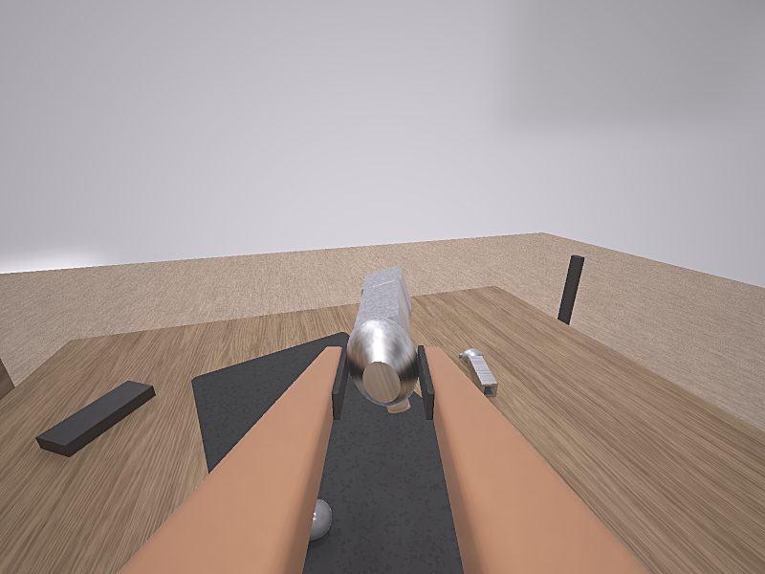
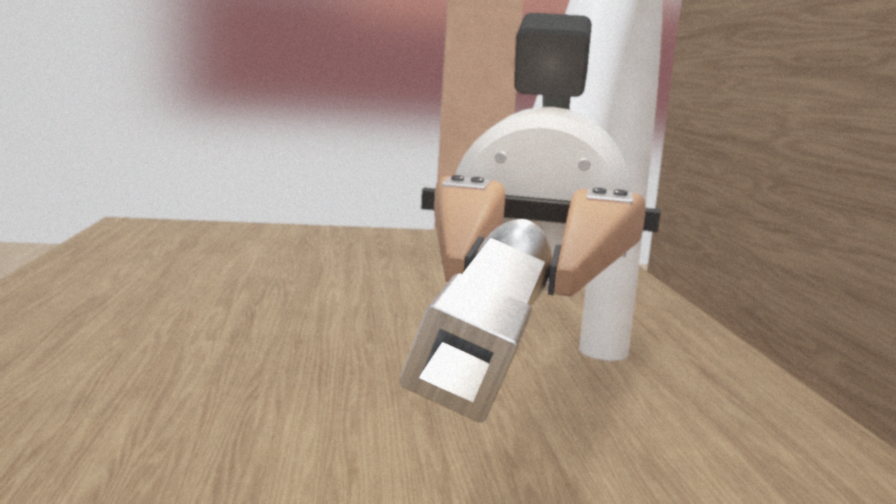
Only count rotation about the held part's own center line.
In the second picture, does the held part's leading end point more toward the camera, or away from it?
Toward
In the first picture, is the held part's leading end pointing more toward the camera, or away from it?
Away
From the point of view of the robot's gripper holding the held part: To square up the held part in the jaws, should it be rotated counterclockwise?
No
